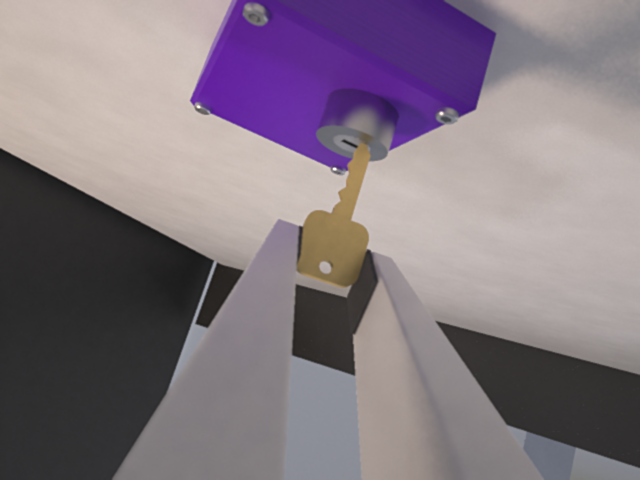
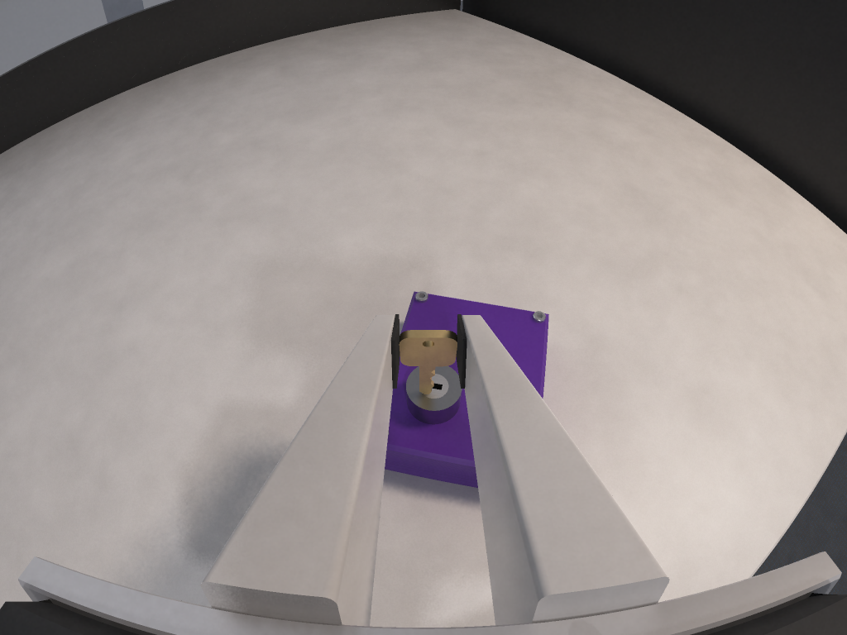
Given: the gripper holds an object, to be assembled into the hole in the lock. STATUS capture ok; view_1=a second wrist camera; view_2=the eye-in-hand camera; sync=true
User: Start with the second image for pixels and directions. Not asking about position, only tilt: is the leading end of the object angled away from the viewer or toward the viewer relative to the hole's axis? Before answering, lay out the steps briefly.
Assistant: If it were straight, the object would be seen about 30° from end-on
It's seen about 26° from end-on
Its rear end leans 30 - 26 = 4° toward the viewer, so its leading end points away from the viewer
=> away
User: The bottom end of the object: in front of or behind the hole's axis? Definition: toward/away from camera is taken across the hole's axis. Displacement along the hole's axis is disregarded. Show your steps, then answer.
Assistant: The second image: leading end at (426, 392), hole at (434, 385)
The first image: leading end at (363, 145), hole at (351, 144)
Let g be the gap along the axis, d the offset away from the second image's camera, and s the offset to the right in the second image
s ≈ -2.9 mm
In the second image it looks -2.8 mm out along the axis: 0.51 g + 0.86 d + 0.01 s = -2.8
In the first image it looks -0.9 mm out along the axis: 0.92 g + 0.38 d - 0.06 s = -0.9
Solving: g = 0.2 mm, d = -3.4 mm
=> in front
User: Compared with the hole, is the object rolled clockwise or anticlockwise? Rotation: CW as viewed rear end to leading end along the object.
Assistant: anticlockwise
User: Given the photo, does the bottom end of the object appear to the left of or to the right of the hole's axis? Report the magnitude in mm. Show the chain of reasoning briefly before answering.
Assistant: Leading end at (426, 392), hole at (434, 385)
Gap along the axis ≈ 0.2 mm
Pushed straight in, it lands at (426, 392)
Its miss has a component of 7.0 px to the left
Scale that way ≈ 2.42 px/mm
Offset = 7.0 / 2.42 = 2.9 mm
=> 2.9 mm left
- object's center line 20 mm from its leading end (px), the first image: (345, 203)
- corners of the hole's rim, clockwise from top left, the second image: (426, 381), (442, 384), (441, 390), (425, 387)
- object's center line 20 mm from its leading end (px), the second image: (427, 369)
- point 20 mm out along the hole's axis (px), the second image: (435, 359)
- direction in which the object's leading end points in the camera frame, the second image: [-0.01, 0.57, 0.82]
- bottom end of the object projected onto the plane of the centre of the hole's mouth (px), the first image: (363, 144)
